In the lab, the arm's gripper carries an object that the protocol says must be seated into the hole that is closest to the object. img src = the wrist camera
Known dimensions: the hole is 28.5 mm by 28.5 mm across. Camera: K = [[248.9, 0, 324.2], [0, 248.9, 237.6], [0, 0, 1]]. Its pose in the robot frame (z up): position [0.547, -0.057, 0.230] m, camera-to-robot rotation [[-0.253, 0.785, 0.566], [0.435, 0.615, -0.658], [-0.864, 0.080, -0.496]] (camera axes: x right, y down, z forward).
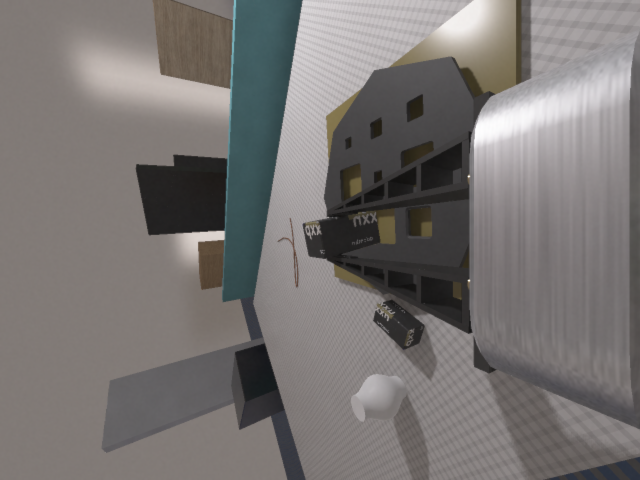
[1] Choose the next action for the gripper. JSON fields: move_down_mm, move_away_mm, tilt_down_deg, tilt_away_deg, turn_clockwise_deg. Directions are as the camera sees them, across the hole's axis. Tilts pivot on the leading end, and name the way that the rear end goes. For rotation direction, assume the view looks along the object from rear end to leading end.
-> {"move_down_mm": -0.5, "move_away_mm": 6.6, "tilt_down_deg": -8, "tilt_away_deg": 0, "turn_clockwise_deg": 2}

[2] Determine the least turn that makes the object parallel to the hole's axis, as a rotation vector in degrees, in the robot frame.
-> [4, -6, 0]

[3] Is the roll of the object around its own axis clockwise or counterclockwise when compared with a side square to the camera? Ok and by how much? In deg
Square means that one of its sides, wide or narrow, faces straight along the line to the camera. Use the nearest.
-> Clockwise, 6.7°

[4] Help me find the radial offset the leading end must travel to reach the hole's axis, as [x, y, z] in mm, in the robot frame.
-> [3.7, -5.5, 0.0]

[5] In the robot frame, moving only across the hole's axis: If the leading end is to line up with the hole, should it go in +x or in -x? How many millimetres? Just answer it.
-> +x, 3.7 mm

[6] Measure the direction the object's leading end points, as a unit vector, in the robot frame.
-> [-0.11, -0.08, -0.99]

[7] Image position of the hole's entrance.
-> [418, 222]

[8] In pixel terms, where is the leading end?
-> [367, 226]

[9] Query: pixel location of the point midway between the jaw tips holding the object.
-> [330, 235]

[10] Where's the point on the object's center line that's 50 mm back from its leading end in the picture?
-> [316, 239]

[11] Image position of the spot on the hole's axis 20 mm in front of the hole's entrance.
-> [404, 223]

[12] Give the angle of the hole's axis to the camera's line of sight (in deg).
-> 39.5°

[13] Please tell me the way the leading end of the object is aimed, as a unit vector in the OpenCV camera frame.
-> [0.85, -0.21, 0.48]

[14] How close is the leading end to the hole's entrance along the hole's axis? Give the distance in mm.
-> 70.8 mm

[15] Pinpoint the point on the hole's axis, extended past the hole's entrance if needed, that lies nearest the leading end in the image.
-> [362, 226]

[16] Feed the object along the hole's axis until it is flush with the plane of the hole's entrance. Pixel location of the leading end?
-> [423, 222]

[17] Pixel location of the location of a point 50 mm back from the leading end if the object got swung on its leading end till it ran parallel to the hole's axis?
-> [315, 230]
